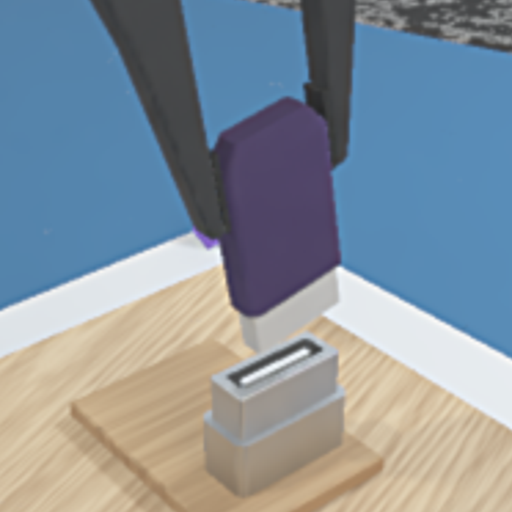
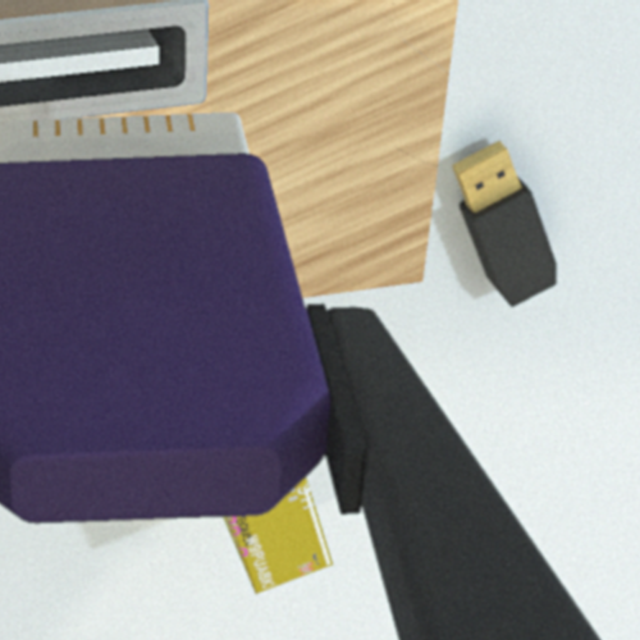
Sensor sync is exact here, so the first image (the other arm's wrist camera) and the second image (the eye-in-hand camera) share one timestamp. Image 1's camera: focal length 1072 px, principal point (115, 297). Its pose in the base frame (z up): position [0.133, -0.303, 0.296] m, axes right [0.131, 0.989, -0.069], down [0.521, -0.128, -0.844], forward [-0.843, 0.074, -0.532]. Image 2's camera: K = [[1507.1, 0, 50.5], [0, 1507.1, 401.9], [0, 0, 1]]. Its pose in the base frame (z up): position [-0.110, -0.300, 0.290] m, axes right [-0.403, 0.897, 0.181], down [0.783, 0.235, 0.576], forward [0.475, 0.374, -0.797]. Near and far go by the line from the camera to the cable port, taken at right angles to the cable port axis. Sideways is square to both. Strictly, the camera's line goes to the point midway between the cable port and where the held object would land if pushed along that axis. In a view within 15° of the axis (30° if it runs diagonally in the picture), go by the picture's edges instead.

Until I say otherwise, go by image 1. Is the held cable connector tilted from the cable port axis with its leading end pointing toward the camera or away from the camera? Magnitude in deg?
Away, 6.4°

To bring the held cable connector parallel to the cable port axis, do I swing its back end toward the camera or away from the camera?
Away

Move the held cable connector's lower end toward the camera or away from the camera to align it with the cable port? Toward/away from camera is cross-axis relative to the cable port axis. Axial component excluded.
Away

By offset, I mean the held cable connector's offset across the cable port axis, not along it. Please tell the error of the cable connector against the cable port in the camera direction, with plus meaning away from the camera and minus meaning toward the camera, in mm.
-1 mm
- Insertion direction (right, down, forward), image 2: [-0.18, -0.58, 0.80]

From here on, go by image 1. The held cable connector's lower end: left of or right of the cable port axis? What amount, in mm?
Right, 4 mm

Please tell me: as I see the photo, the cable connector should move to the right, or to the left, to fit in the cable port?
To the left
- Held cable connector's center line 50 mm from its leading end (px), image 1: (263, 130)
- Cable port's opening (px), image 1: (275, 363)
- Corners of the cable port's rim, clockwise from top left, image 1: (224, 376), (306, 337), (325, 349), (243, 390)
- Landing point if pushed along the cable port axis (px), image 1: (291, 365)
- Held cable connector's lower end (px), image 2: (112, 145)
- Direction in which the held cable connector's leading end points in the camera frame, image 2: [-0.01, -0.59, 0.81]

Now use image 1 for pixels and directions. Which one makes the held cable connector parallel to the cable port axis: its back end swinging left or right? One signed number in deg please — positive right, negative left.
7.6

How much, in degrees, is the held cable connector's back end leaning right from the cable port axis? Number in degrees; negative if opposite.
-7.6
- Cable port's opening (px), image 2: (66, 68)
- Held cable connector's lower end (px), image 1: (292, 322)
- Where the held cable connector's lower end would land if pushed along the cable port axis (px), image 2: (87, 94)
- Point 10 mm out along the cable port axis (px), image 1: (276, 327)
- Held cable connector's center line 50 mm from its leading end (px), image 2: (143, 463)
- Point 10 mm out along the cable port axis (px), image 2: (85, 110)
